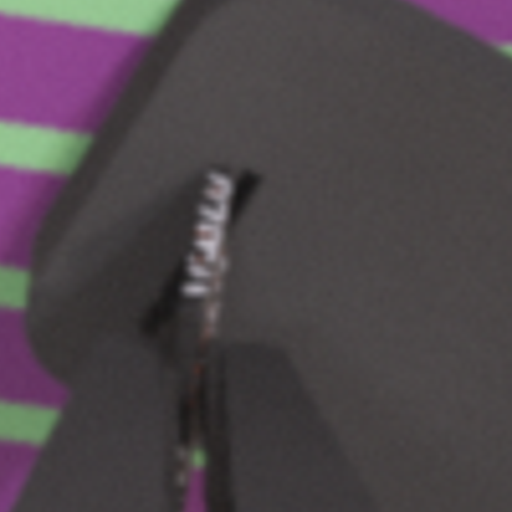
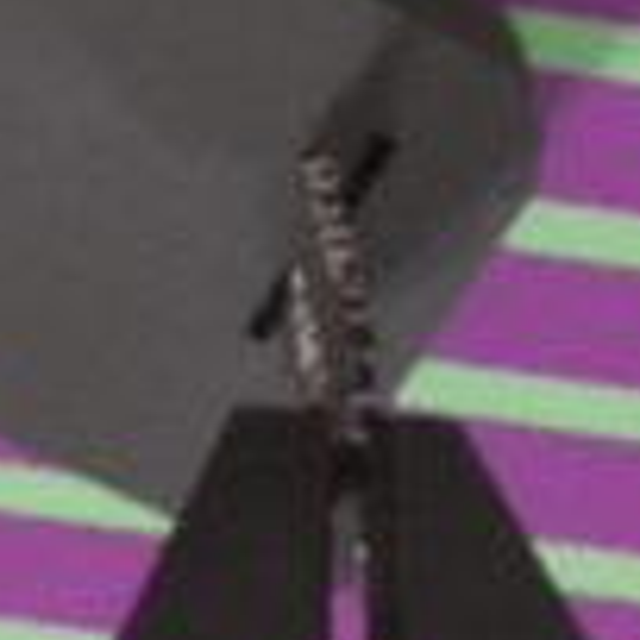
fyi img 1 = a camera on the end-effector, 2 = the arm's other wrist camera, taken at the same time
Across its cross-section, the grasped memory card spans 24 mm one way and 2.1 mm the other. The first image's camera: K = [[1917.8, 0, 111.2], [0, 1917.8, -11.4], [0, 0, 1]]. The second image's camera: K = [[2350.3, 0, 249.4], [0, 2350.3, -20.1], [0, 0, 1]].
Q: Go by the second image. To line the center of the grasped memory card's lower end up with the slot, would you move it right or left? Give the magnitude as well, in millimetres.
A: Right, 2 mm
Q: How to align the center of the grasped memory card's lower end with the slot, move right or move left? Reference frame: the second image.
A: Right
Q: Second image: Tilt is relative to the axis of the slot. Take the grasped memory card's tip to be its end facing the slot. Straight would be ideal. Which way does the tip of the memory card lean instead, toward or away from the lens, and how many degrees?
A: Toward the lens, 3°
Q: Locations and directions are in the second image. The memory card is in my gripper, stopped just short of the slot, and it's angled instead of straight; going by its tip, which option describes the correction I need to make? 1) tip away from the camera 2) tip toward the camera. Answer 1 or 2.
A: 1
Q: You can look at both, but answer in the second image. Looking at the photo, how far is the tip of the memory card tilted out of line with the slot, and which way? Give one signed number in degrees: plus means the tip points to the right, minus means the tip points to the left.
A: -7°
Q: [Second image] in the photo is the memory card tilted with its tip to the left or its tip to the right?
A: left
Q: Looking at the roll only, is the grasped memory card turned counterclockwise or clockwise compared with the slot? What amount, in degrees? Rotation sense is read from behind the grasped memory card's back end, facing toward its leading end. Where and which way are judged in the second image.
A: Counterclockwise, 26°
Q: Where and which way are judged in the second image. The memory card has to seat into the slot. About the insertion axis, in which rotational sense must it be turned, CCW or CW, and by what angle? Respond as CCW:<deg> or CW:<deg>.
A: CW:26
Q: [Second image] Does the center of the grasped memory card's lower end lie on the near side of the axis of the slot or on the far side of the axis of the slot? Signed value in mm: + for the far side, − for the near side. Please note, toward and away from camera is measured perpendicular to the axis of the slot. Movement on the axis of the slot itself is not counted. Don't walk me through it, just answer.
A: +1
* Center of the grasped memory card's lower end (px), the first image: (214, 260)
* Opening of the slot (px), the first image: (199, 255)
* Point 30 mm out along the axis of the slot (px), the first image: (205, 413)
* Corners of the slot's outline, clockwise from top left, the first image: (244, 169), (263, 179), (156, 338), (137, 329)
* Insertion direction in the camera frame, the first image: [0.02, -0.40, 0.92]
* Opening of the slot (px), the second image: (319, 241)
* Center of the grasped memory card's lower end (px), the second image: (301, 256)
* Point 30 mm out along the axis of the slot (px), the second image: (322, 427)
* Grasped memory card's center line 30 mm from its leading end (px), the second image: (350, 459)
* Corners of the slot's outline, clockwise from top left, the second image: (374, 132), (398, 144), (267, 345), (244, 333)
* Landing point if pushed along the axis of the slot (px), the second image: (301, 246)
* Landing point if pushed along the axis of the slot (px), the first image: (213, 251)
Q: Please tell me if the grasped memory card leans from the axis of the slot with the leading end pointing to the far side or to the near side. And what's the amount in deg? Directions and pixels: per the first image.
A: Far side, 3°
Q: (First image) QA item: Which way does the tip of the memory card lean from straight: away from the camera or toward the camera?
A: The tip leans 3° away from the camera.
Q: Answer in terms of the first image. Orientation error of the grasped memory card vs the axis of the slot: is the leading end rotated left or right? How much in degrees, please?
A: Right, 7°
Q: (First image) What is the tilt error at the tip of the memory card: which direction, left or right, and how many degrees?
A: Right, 7°
